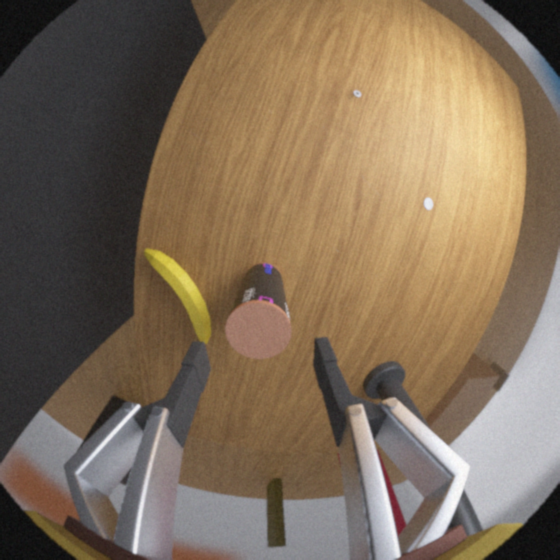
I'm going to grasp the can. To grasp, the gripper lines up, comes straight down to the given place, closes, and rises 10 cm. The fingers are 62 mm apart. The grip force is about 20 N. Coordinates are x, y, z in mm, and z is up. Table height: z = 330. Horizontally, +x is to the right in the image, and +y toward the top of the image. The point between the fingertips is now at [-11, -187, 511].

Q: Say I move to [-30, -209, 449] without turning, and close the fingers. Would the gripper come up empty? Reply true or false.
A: true

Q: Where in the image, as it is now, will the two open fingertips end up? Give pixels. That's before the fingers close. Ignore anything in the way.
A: [208, 332] and [277, 330]

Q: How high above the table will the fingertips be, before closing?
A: 119 mm

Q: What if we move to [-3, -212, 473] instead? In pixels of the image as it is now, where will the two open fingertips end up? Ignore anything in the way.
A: [235, 352] and [313, 348]

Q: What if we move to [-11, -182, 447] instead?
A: [226, 303] and [299, 300]

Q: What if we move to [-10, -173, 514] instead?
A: [205, 339] and [318, 334]

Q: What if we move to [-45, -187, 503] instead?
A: [164, 345] and [256, 346]
